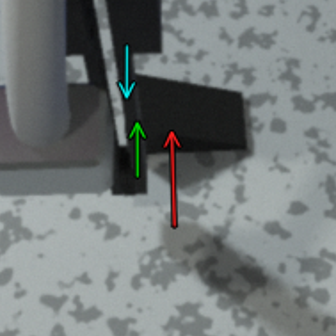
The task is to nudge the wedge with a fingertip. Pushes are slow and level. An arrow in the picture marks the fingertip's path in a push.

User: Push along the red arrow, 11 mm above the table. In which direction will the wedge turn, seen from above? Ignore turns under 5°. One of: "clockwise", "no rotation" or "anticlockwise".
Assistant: no rotation
